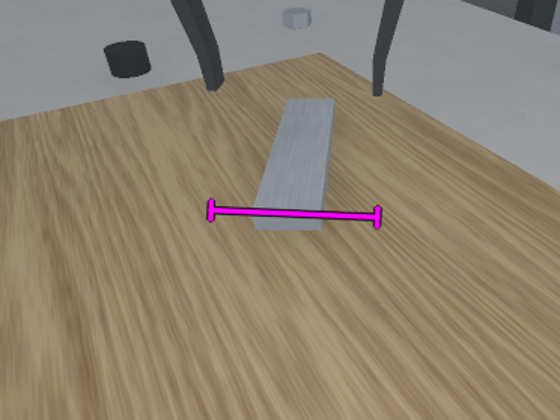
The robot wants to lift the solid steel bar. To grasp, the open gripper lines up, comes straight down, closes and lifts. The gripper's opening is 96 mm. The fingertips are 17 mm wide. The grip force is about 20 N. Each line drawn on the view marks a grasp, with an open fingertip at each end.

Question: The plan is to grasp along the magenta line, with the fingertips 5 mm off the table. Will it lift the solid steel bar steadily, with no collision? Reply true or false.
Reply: false
